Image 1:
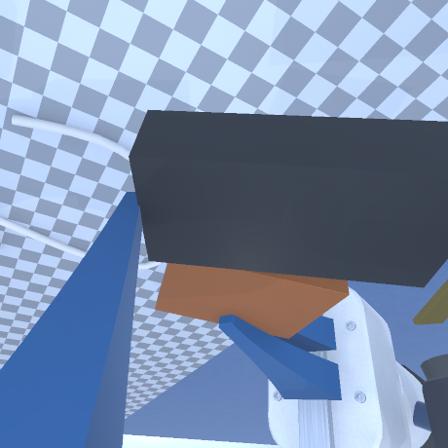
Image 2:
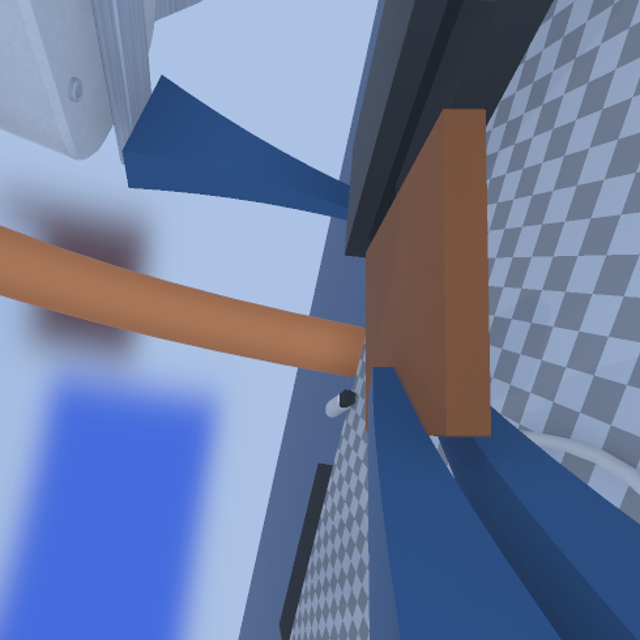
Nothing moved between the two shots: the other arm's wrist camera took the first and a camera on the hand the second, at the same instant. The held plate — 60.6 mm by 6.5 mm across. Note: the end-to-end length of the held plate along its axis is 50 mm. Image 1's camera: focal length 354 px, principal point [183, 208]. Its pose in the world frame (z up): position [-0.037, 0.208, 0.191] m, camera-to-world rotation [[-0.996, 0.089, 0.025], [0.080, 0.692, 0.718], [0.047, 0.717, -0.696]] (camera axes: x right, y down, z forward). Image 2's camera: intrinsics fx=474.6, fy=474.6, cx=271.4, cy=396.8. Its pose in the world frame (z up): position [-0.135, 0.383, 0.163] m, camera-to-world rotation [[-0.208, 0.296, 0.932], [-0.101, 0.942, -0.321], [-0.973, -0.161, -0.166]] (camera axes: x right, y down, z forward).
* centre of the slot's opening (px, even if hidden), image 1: [275, 250]
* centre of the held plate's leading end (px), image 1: [261, 266]
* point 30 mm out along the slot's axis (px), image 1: [264, 299]
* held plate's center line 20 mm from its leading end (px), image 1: [243, 290]
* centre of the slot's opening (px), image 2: [413, 156]
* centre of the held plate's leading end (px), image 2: [407, 201]
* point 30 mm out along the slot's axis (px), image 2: [409, 279]
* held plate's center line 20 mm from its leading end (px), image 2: [408, 293]
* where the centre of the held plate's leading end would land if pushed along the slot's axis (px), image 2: [409, 167]
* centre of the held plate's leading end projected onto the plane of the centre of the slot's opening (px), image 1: [264, 249]

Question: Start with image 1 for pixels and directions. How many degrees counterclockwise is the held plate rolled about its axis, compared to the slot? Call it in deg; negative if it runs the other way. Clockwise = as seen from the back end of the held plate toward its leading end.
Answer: 0

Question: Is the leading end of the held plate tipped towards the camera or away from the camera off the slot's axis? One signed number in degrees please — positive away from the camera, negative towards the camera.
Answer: -3

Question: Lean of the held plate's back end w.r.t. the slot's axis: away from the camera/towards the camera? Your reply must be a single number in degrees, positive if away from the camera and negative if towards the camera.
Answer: 3

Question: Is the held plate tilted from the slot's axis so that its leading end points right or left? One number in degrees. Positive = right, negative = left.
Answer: 14

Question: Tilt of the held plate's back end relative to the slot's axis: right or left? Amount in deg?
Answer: 14 degrees left

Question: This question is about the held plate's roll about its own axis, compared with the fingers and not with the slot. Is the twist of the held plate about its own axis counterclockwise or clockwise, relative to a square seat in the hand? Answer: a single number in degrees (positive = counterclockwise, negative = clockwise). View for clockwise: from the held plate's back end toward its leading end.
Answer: 1

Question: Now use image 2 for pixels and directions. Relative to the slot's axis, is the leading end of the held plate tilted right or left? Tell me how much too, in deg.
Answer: 2 degrees left
